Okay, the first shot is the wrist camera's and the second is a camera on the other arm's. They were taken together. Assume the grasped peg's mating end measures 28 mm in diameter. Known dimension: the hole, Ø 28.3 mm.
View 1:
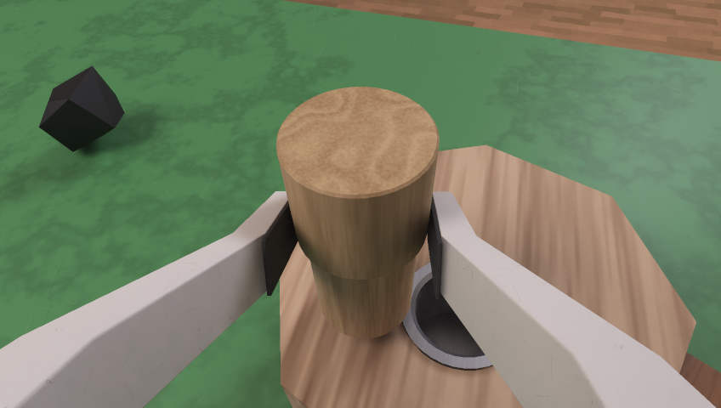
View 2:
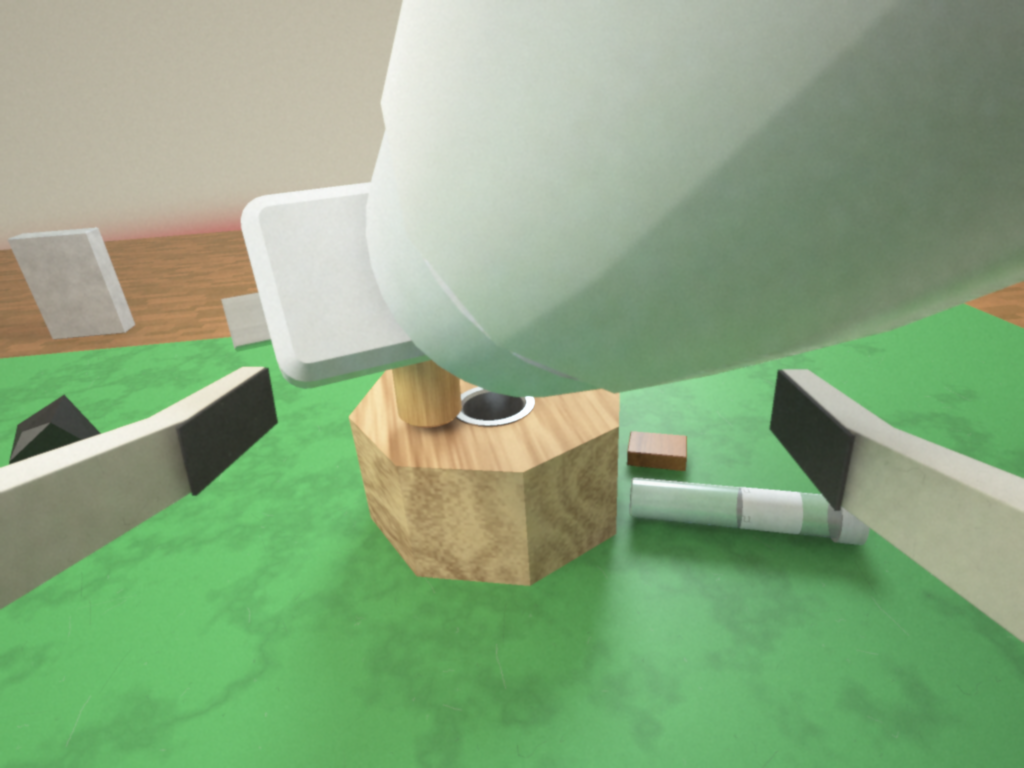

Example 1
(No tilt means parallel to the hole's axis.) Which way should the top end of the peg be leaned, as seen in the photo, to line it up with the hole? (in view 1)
Left
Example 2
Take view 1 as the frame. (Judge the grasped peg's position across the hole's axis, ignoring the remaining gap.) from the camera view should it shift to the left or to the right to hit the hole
to the right
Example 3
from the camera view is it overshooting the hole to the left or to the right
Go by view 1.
to the left
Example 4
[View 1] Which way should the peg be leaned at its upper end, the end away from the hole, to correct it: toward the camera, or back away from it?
Back away from it
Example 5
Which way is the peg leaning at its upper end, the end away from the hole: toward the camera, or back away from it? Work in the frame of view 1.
Toward the camera
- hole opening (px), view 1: (461, 308)
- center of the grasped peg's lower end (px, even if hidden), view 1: (365, 297)
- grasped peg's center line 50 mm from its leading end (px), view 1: (360, 189)
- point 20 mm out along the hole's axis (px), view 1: (469, 272)
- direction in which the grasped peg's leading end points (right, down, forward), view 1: [0.03, 0.64, 0.77]
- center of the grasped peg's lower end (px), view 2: (430, 412)
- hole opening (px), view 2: (493, 403)
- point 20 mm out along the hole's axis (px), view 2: (489, 364)
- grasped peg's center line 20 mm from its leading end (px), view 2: (426, 372)
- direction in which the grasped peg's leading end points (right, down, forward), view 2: [0.02, 0.88, 0.47]
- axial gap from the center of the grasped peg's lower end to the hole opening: 3.3 mm
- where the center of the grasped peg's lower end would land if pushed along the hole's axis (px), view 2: (431, 419)
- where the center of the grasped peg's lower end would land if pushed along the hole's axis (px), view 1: (365, 303)
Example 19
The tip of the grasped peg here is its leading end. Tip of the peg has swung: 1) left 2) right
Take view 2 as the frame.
1
